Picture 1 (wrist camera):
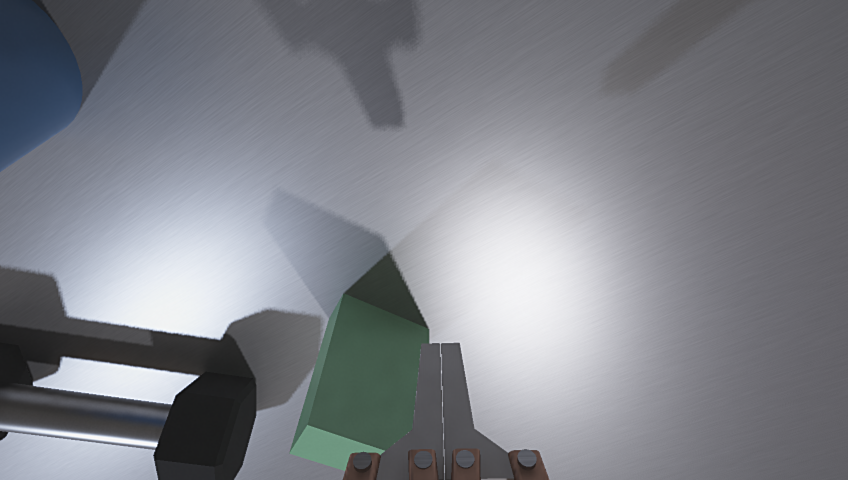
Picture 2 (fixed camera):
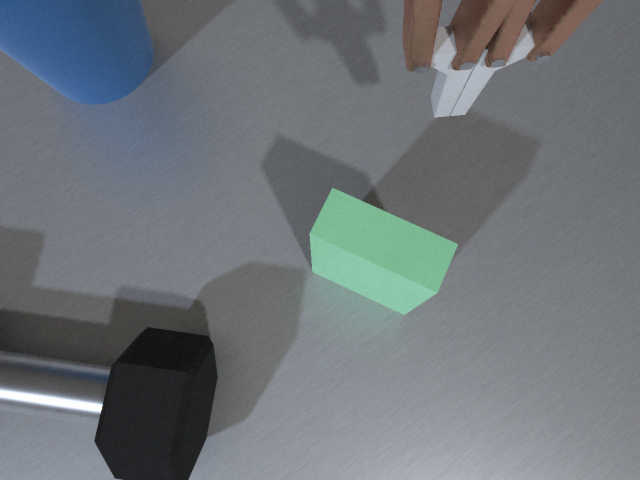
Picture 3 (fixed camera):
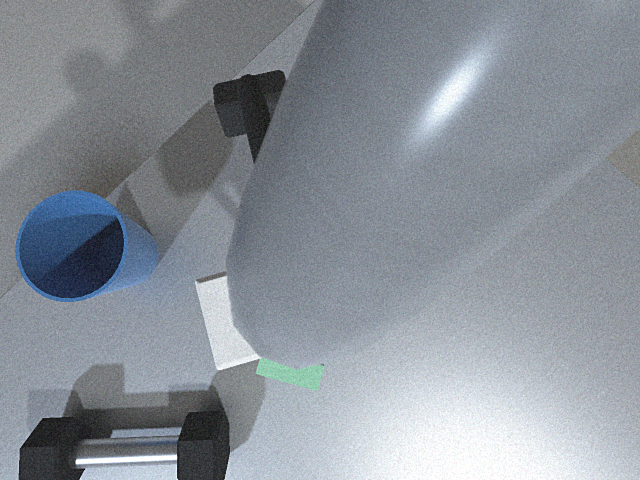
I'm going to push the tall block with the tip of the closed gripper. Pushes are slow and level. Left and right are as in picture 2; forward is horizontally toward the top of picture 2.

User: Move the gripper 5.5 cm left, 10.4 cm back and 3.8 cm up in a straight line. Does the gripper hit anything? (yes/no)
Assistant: no
